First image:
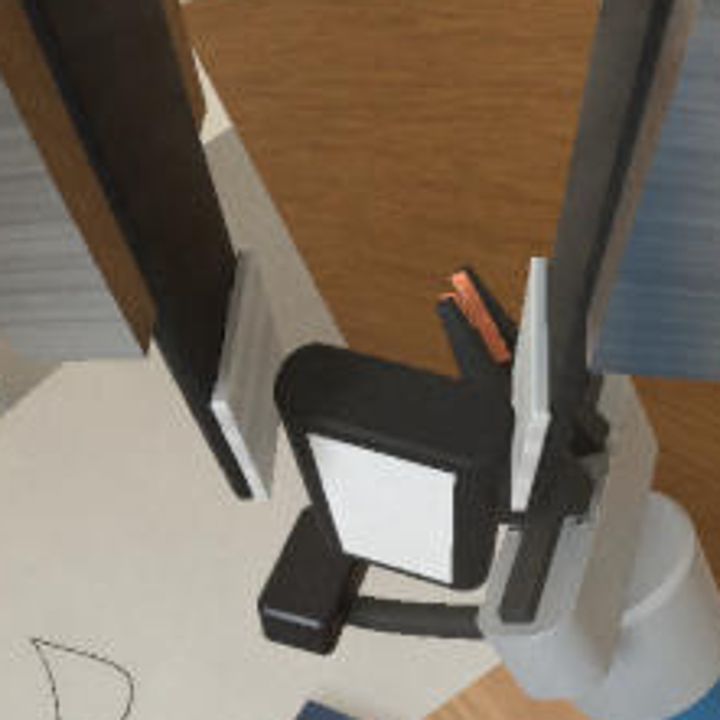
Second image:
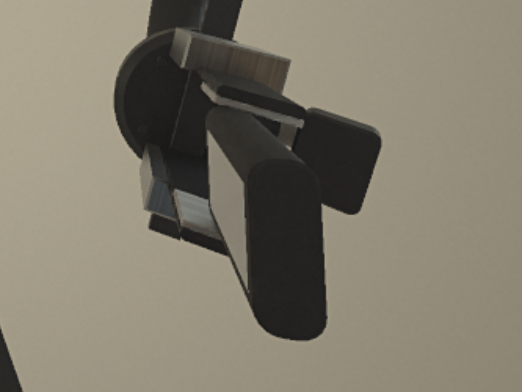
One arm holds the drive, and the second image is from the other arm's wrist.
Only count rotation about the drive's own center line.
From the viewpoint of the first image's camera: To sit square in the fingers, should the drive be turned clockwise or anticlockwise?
anticlockwise
